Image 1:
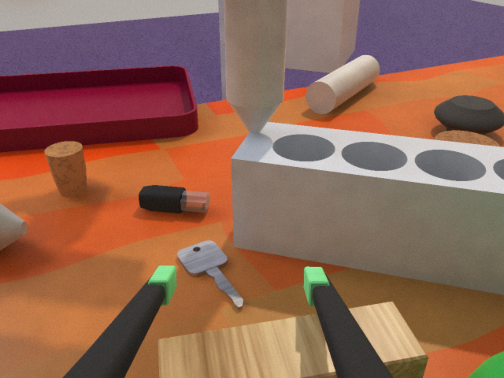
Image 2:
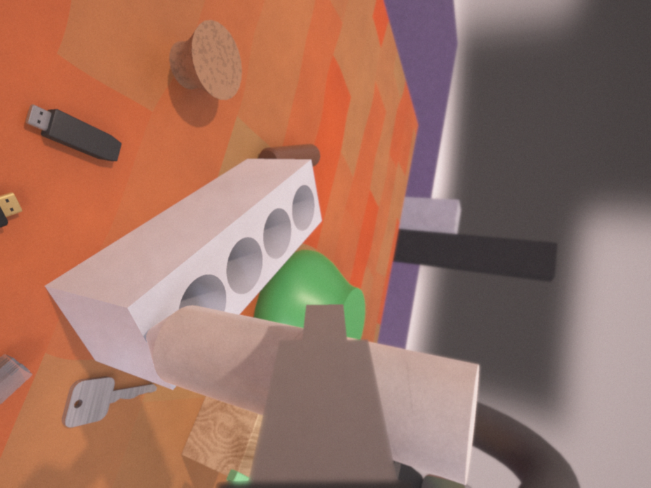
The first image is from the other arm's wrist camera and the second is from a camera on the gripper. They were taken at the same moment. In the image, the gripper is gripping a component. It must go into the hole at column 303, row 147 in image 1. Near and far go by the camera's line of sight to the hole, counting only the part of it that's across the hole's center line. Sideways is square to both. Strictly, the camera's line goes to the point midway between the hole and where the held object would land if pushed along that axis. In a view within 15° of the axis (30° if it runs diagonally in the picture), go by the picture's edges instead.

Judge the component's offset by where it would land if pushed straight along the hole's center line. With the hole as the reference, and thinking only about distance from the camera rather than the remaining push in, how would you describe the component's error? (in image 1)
Further from the camera than the target
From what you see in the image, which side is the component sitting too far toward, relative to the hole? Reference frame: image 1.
The left
